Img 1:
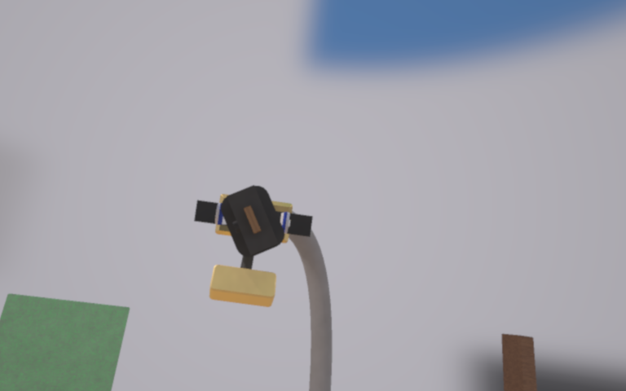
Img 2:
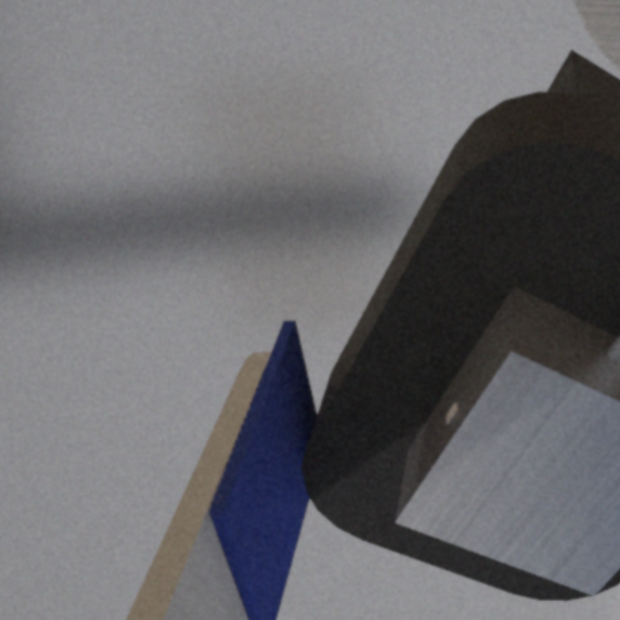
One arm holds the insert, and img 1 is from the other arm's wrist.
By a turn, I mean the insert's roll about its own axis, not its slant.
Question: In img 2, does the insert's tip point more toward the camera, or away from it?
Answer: Away
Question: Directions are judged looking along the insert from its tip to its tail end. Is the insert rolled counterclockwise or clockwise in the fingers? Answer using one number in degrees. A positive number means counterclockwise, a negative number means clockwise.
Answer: 30
